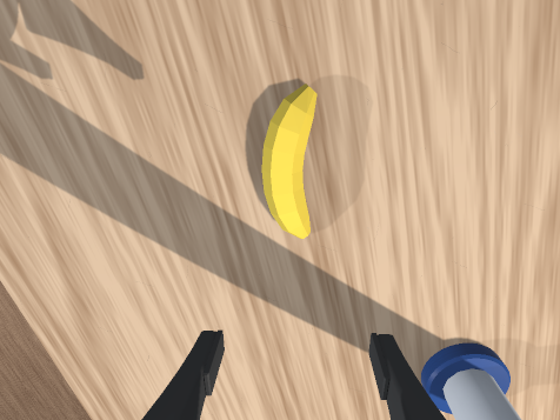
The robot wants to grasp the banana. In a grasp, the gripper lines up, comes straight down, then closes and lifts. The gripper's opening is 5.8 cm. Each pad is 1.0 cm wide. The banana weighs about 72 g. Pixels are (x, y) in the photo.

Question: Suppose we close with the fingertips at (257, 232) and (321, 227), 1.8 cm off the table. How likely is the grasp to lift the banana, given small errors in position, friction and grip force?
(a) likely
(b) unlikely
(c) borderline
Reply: c
